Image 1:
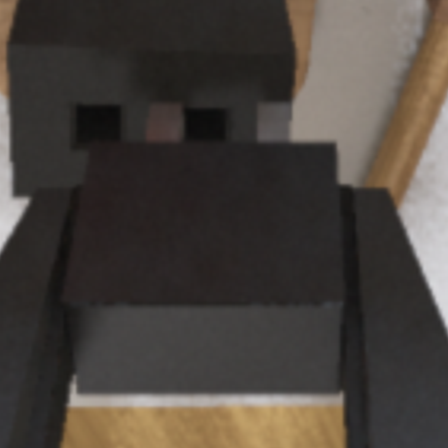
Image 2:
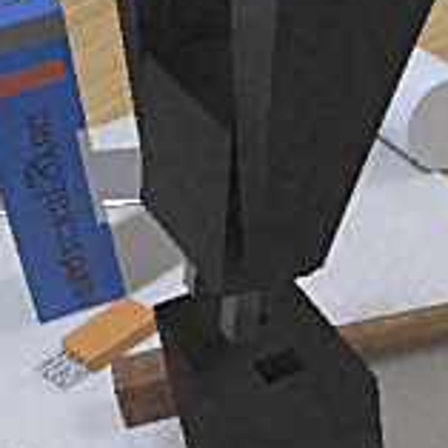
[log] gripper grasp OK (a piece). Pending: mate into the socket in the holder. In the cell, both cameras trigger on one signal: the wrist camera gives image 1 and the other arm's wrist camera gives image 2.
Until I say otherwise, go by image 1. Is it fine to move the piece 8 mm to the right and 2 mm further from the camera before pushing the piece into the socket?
Not yet. That move goes the wrong way. Tilt the piece's back end 5° to the right and 10° nearer to the camera, pivoting on its leading end. Twist it 5° clockwise, as seen from its back end. Shift the piece 8 mm to the left and 2 mm further from the camera. Then push it straight in.
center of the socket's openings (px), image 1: (151, 128)
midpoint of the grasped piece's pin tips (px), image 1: (220, 116)
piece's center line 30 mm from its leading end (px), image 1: (208, 315)
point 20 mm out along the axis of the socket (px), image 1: (150, 226)
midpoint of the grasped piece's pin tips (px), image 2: (218, 310)
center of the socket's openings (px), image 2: (257, 339)
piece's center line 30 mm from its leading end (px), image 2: (231, 113)
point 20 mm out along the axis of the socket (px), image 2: (237, 212)
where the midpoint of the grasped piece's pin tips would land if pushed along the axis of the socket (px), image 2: (220, 316)
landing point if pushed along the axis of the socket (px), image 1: (220, 111)
